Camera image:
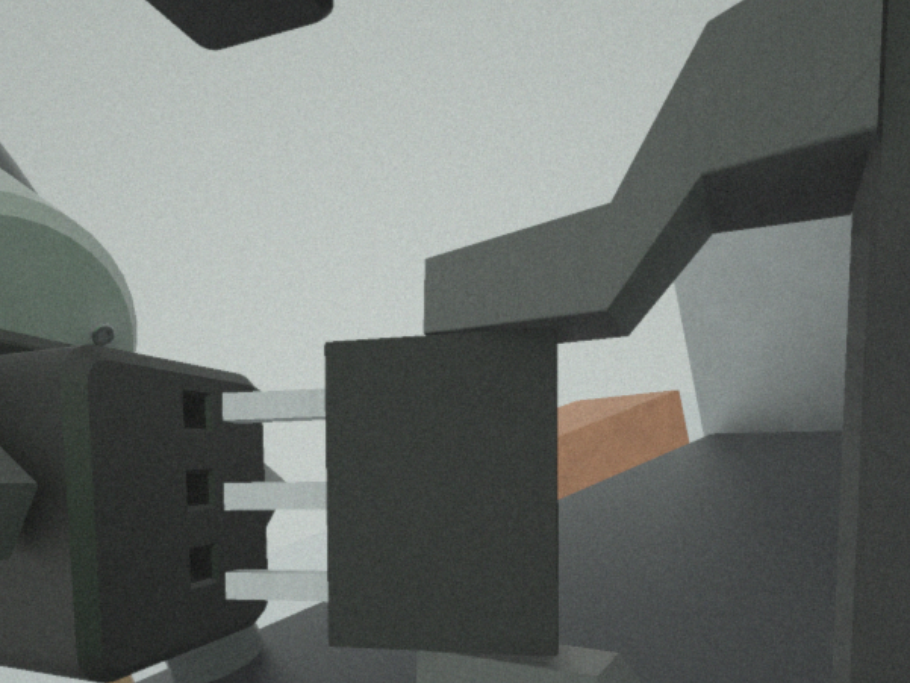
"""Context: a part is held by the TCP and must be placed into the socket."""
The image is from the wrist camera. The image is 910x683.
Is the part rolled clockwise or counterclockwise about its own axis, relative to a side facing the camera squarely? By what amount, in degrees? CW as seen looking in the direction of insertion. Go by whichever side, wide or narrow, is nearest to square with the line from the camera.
0.4 degrees clockwise
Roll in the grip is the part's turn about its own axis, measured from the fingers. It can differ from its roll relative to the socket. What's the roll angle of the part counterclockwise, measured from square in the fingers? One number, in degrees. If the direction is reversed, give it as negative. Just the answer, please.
-0.3
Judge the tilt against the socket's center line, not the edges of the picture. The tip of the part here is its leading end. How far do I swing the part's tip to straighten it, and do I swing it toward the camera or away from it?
10.8°, away from the camera
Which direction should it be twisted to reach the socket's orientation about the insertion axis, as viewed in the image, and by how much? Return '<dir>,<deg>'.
counterclockwise,3.3
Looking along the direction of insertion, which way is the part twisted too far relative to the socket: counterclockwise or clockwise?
clockwise
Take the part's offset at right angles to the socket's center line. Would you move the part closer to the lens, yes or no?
No
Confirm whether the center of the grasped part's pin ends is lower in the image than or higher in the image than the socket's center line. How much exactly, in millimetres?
1 mm lower
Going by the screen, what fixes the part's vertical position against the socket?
Bring it higher
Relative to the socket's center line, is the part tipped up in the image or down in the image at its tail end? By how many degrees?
1.0 degrees up
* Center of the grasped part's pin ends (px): (230, 496)
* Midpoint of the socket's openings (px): (201, 489)
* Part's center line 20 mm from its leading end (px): (371, 494)
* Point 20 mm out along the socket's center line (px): (311, 490)
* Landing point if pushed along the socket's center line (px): (163, 495)
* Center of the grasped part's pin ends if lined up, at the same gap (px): (265, 489)
